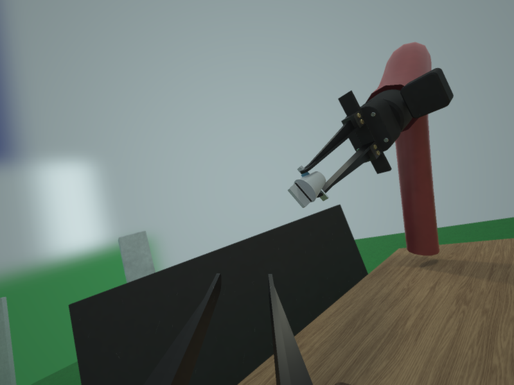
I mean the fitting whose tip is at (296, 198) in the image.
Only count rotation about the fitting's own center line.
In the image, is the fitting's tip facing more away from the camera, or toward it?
toward
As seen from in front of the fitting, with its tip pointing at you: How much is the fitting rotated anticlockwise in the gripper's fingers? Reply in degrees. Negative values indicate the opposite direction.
16
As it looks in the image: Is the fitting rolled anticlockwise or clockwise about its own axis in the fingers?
anticlockwise
